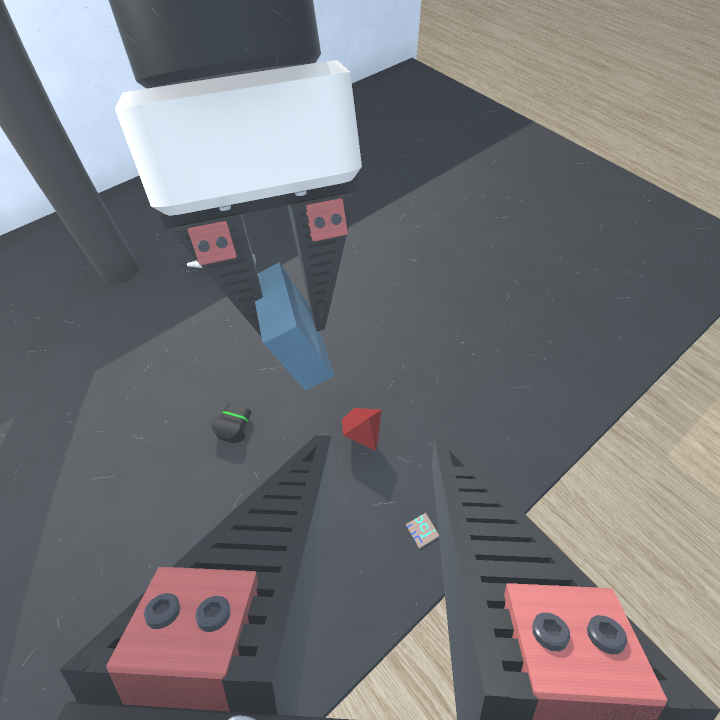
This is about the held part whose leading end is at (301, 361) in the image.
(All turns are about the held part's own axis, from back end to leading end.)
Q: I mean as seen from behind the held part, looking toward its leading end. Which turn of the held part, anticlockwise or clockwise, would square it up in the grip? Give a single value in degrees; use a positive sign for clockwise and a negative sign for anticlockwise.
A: -18
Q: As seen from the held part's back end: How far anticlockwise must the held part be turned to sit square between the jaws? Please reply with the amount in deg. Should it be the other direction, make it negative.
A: 18
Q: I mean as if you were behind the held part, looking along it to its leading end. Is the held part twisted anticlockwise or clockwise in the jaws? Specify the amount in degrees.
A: 18° clockwise
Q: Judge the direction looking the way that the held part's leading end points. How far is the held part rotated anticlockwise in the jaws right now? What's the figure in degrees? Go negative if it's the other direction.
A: -18
